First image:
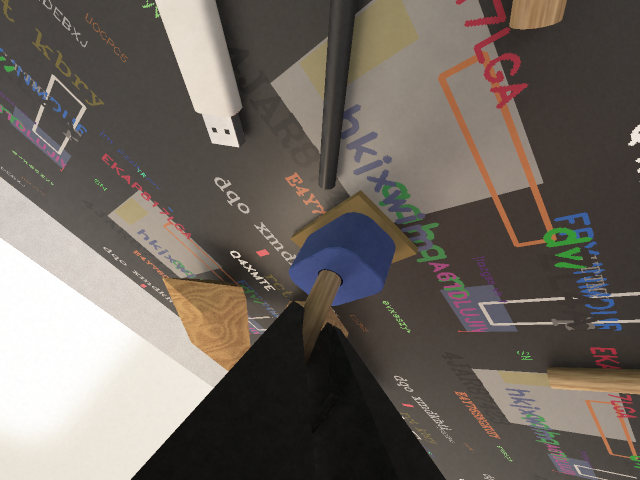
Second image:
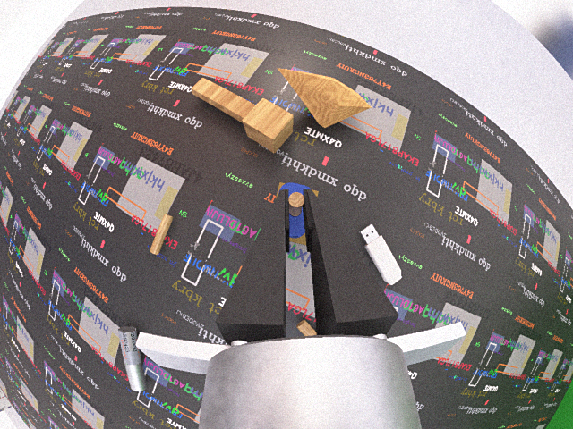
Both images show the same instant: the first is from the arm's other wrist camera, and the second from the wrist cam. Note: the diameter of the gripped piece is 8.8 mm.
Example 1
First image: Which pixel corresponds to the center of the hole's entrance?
[330, 278]
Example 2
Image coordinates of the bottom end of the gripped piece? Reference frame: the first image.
[330, 277]
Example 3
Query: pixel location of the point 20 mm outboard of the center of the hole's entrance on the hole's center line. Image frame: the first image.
[309, 323]
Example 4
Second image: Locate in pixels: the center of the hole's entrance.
[294, 209]
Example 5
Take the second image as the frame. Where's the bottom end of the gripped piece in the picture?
[295, 210]
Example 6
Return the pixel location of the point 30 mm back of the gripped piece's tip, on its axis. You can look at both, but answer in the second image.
[296, 201]
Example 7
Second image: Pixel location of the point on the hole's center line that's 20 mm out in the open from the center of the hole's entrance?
[295, 204]
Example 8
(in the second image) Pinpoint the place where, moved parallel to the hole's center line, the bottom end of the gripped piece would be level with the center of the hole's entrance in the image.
[295, 210]
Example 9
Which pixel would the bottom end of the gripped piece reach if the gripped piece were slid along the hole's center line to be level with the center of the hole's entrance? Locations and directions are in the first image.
[330, 277]
